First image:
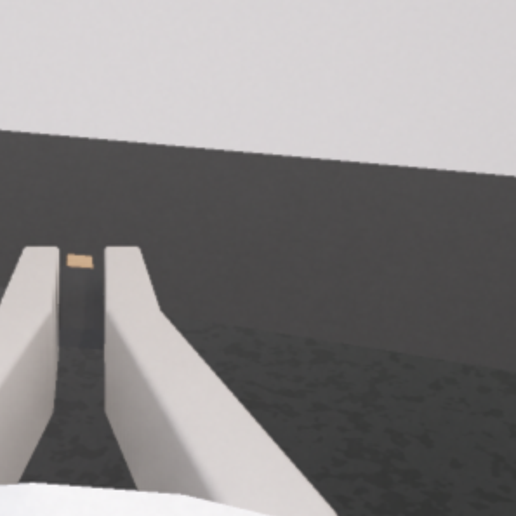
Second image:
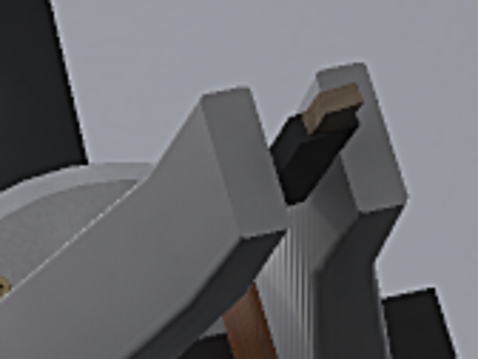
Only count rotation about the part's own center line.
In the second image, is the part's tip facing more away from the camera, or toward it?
toward
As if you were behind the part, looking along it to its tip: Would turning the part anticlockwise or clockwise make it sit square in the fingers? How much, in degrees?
anticlockwise, 6 degrees
